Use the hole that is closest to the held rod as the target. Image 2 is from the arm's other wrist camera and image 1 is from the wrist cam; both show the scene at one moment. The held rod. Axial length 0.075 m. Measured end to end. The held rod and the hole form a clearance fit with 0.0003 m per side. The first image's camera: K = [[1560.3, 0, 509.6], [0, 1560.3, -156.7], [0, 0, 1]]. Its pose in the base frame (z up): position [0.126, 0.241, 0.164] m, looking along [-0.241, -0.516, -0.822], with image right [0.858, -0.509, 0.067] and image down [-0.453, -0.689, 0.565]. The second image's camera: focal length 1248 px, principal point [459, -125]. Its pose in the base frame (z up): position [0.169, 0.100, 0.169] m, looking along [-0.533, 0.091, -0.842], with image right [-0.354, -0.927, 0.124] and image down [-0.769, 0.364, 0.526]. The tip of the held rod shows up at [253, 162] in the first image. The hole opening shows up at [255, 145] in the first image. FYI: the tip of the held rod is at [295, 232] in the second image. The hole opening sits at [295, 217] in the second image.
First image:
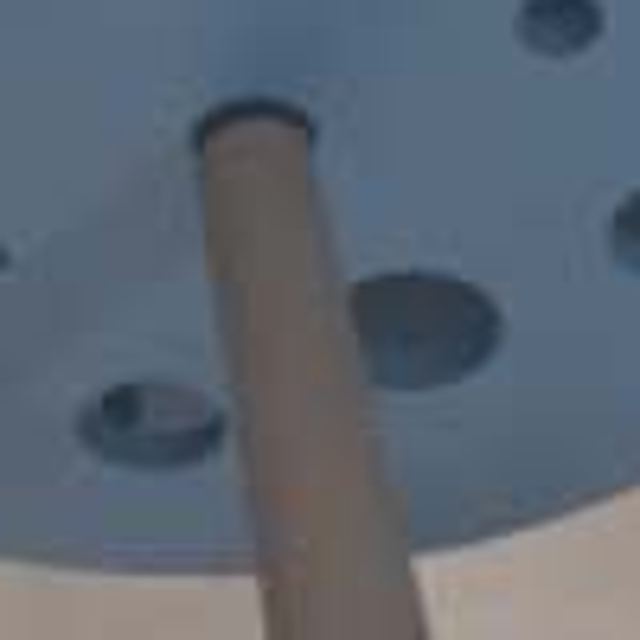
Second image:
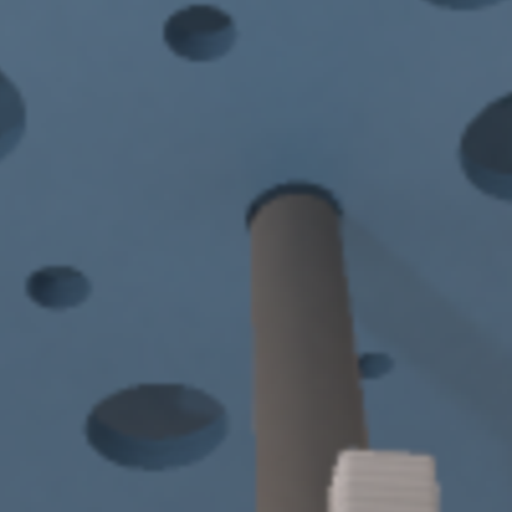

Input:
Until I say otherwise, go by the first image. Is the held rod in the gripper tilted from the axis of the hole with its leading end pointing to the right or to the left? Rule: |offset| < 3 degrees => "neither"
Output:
Left
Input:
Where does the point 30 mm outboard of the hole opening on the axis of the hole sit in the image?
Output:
[231, 400]
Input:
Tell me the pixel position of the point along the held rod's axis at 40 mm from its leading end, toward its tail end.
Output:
[325, 524]
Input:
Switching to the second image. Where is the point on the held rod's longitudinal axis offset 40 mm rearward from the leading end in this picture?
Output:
[314, 468]
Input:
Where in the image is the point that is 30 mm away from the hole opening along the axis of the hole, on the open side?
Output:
[299, 417]
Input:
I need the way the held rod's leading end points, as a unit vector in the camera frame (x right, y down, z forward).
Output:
[-0.17, -0.34, 0.92]
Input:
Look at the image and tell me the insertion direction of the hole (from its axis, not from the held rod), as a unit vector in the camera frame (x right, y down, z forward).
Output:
[-0.12, -0.53, 0.84]
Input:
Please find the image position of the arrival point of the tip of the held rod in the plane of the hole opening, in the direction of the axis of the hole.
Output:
[295, 217]
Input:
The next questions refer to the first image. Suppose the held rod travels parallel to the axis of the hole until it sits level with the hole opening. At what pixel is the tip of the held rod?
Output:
[255, 144]
